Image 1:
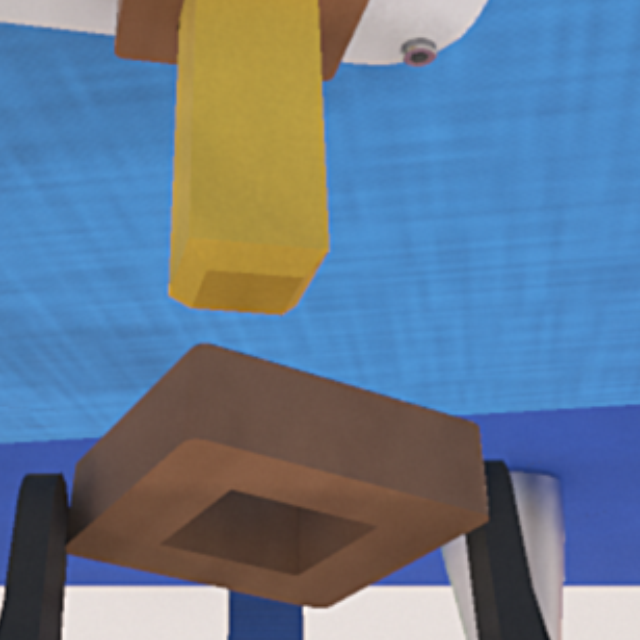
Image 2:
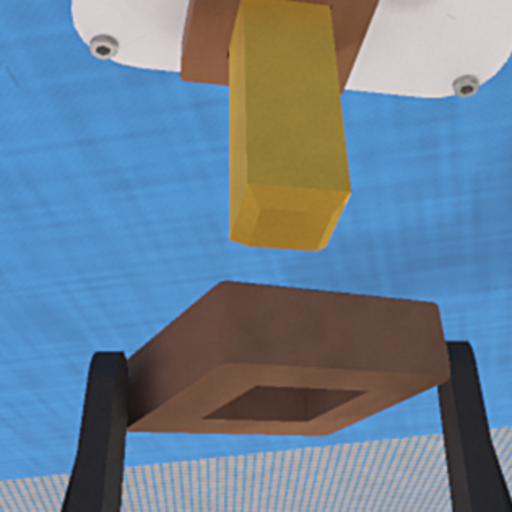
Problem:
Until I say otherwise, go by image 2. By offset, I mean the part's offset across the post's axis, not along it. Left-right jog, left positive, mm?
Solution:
-2.0 mm

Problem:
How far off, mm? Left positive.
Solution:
2.0 mm

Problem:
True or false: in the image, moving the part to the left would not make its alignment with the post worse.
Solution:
False

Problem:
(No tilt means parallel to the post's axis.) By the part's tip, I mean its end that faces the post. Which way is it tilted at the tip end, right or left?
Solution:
left

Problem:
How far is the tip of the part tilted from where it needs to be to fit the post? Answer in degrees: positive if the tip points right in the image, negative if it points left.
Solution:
-2.3°

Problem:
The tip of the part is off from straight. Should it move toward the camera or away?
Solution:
away

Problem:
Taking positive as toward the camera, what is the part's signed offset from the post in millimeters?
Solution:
+1.1 mm
